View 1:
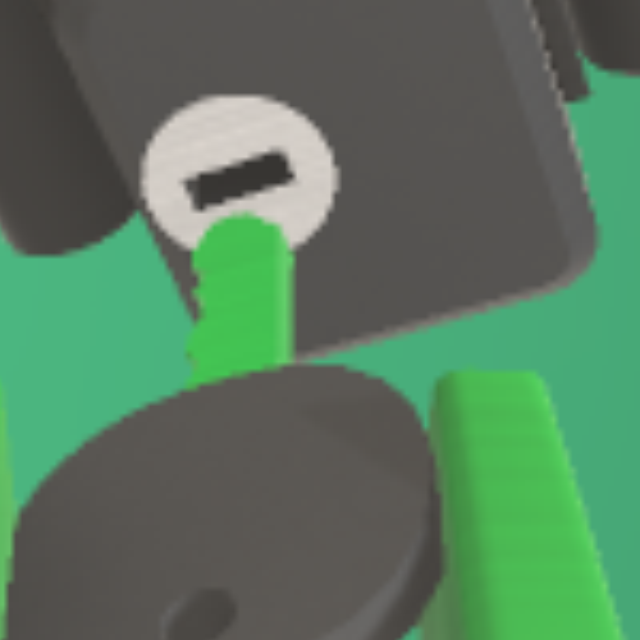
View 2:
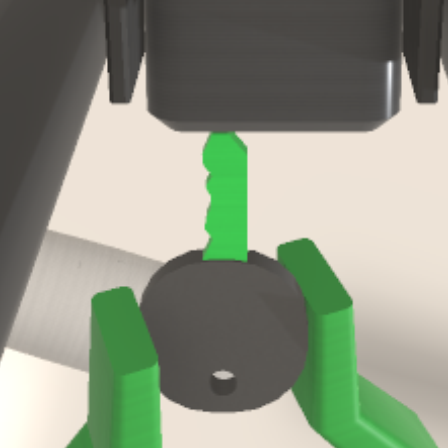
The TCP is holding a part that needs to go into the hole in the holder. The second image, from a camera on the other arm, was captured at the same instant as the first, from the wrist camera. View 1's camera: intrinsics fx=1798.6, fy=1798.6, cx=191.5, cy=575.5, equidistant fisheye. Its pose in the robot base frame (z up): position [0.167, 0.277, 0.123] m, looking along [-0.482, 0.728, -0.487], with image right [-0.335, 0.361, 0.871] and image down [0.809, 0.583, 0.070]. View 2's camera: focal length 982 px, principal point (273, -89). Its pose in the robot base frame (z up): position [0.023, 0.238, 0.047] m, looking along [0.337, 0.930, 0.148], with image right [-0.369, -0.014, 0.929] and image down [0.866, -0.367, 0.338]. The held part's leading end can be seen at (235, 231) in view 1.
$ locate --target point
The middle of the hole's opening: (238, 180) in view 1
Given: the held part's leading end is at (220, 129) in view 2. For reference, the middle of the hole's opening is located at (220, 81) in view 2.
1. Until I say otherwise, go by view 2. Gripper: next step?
It's lined up and straight, so slide it straight in.

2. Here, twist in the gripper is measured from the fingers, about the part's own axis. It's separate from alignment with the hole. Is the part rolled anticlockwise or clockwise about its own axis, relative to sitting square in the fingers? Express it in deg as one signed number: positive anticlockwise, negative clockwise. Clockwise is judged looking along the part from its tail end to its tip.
22
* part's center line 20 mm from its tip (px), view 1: (224, 423)
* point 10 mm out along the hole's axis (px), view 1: (234, 260)
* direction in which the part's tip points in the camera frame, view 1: [0.05, -0.68, 0.73]
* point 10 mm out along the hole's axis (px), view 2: (220, 152)
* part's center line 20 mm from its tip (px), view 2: (222, 265)
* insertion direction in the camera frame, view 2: [0.00, -0.98, -0.22]
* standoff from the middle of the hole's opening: 6.7 mm
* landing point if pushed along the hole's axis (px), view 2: (220, 82)
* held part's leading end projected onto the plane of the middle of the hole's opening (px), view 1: (238, 179)
